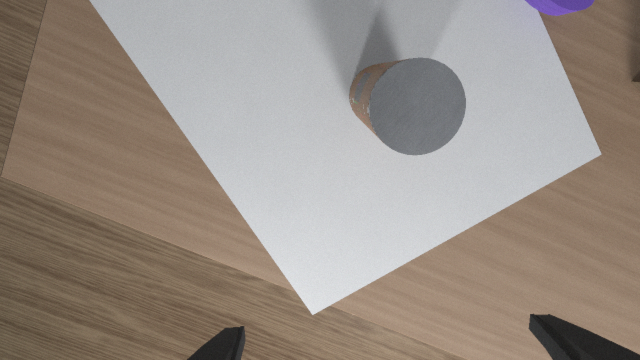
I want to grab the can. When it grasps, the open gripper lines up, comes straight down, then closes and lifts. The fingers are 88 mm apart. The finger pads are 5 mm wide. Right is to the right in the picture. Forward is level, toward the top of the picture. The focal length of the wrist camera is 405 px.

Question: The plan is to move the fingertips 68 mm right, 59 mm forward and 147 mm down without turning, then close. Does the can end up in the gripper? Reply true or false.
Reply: false

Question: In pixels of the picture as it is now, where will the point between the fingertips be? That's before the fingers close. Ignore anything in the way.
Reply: (458, 102)

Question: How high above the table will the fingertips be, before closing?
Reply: 102 mm

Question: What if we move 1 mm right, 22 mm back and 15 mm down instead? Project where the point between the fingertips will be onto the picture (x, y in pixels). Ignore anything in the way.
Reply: (380, 354)

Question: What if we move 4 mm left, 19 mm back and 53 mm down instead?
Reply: (355, 293)
